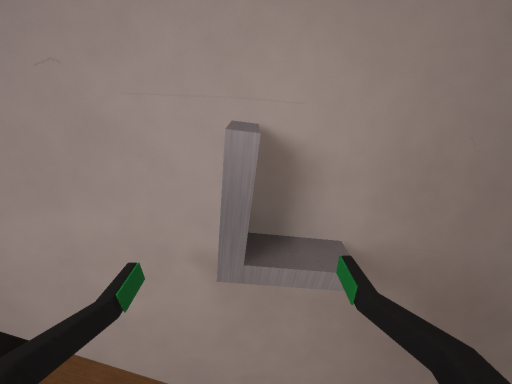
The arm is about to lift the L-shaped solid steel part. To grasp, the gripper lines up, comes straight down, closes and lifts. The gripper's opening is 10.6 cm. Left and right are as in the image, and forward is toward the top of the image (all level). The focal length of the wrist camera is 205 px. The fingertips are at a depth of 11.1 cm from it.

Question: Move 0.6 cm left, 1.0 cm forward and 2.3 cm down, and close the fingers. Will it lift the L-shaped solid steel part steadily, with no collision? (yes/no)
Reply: yes
